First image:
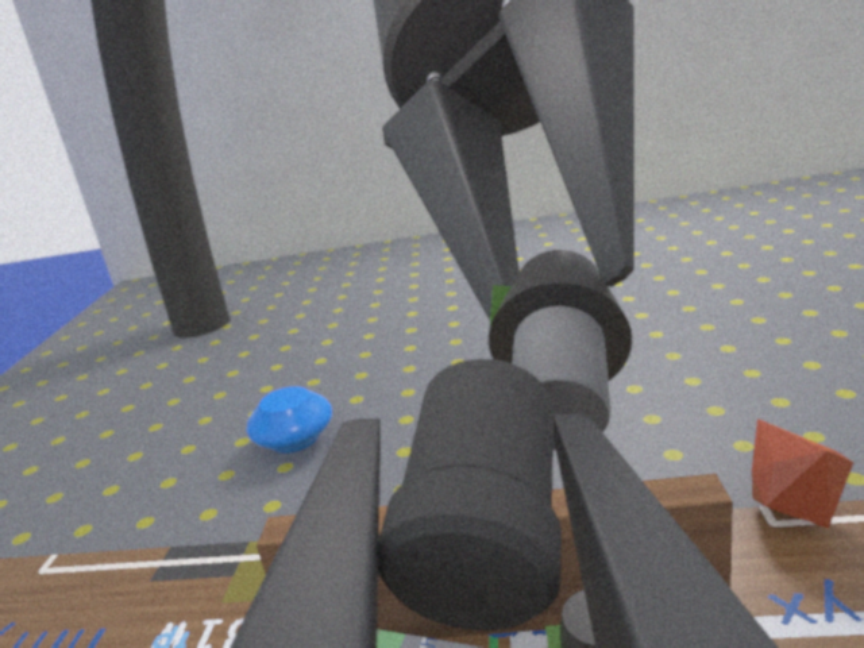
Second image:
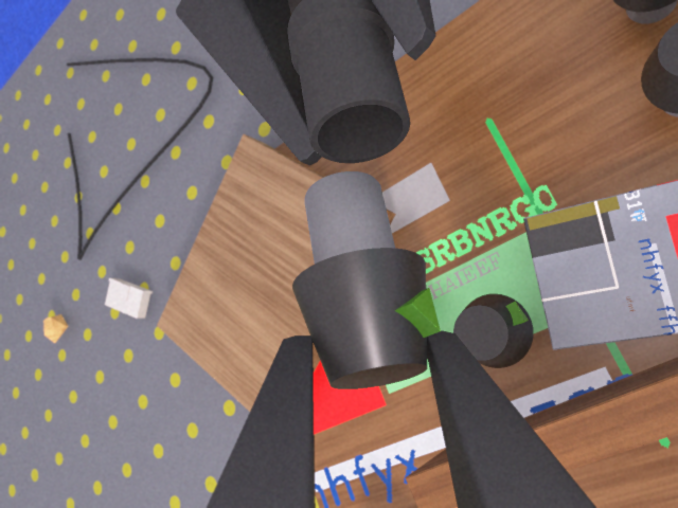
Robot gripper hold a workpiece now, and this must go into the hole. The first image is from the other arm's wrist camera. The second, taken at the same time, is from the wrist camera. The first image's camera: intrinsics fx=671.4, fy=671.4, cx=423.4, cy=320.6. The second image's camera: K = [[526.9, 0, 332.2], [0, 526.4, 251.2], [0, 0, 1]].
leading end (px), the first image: (559,416)
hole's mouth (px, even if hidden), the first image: (487,407)
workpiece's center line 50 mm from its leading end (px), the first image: (558,288)
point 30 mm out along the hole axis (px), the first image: (499,319)
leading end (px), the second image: (342,192)
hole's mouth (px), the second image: (360,134)
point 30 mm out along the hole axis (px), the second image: (382,238)
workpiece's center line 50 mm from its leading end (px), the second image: (378,374)
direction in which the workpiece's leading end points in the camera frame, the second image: [-0.16, -0.89, 0.42]
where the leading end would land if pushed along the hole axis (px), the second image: (338,171)
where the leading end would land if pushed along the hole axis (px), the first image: (558,441)
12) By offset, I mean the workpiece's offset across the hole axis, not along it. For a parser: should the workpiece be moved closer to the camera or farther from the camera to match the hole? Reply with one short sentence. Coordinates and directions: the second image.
It should be moved closer to the camera.
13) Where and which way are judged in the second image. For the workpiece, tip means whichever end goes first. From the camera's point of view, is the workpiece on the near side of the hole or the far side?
The far side.
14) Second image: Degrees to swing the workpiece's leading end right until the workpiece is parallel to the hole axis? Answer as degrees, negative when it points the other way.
1
